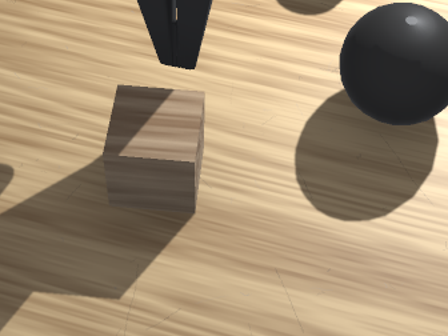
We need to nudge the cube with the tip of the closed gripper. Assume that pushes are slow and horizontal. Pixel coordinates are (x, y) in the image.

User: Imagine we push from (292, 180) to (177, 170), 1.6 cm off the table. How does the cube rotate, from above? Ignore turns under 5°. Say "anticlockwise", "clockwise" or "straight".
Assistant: clockwise

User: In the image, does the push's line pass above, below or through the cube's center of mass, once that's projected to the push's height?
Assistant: Below it

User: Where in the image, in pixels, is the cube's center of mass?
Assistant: (156, 149)

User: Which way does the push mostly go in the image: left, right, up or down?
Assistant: left
